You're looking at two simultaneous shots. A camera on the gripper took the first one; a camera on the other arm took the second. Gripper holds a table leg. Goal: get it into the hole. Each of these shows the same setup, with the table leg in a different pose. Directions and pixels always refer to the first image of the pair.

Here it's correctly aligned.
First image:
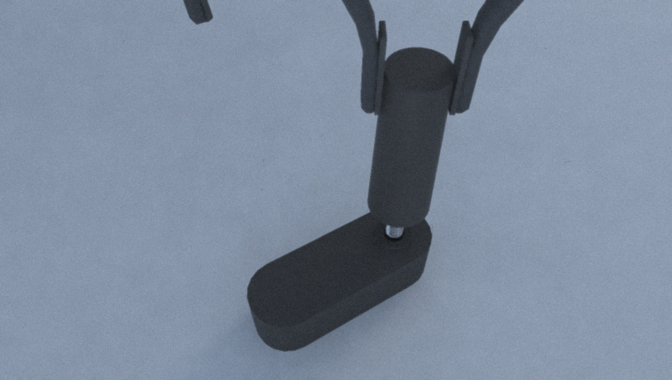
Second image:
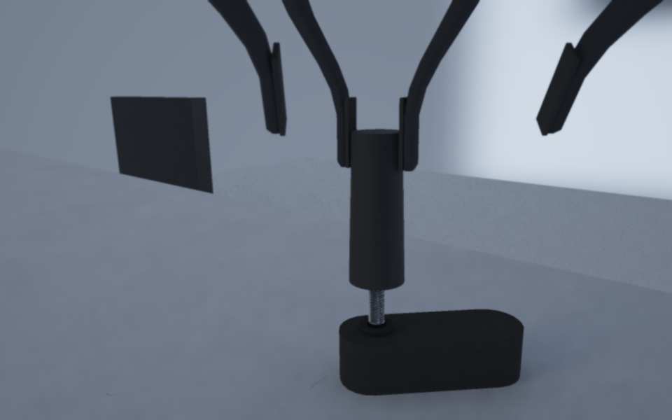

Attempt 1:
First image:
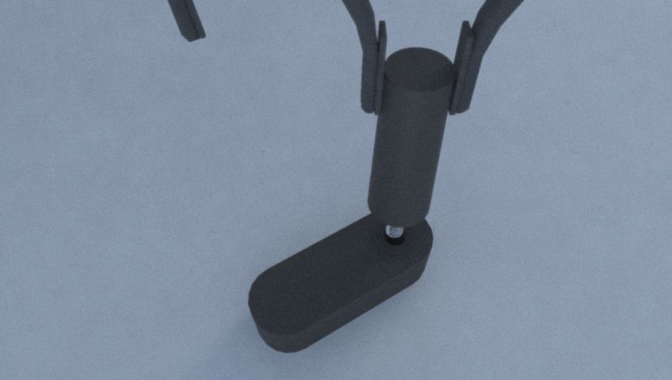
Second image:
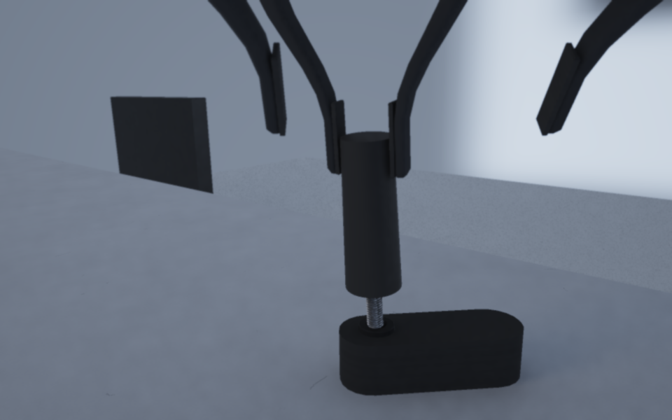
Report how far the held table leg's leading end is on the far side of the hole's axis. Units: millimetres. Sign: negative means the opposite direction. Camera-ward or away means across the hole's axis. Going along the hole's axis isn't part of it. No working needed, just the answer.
2
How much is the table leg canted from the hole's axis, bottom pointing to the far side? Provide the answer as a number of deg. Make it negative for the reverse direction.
-6
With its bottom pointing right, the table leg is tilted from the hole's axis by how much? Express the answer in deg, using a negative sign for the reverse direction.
1
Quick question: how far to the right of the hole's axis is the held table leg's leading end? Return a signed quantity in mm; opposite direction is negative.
-1
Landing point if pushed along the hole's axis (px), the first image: [393, 231]
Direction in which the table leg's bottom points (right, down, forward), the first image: [0.00, 0.63, 0.78]

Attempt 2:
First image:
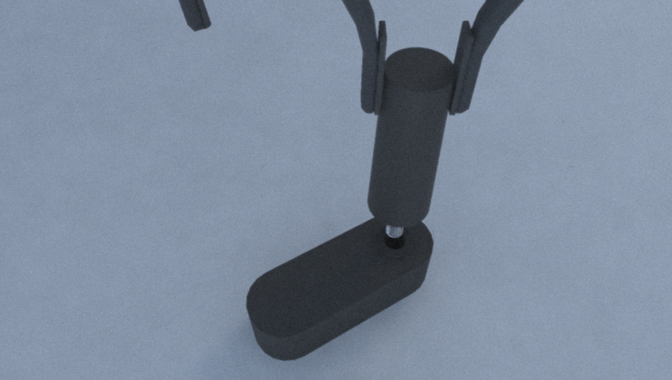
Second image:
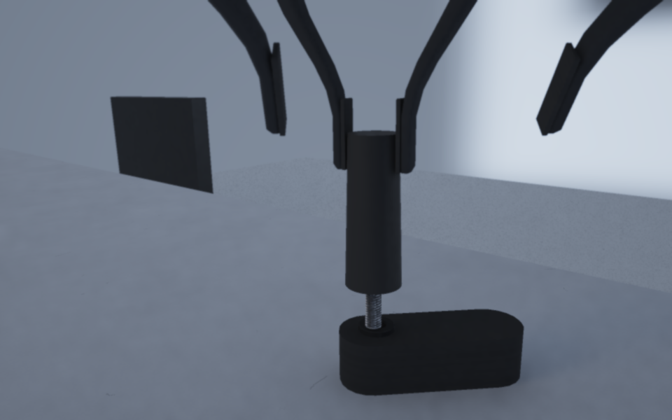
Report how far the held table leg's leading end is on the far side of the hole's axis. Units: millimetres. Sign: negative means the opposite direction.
3
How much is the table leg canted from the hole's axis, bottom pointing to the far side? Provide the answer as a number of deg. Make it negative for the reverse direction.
0
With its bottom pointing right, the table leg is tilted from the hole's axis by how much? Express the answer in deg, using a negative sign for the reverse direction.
0
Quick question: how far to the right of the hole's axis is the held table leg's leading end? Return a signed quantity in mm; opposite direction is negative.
-1
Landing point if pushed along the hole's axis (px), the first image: [393, 232]
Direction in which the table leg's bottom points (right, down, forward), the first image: [0.00, 0.63, 0.78]
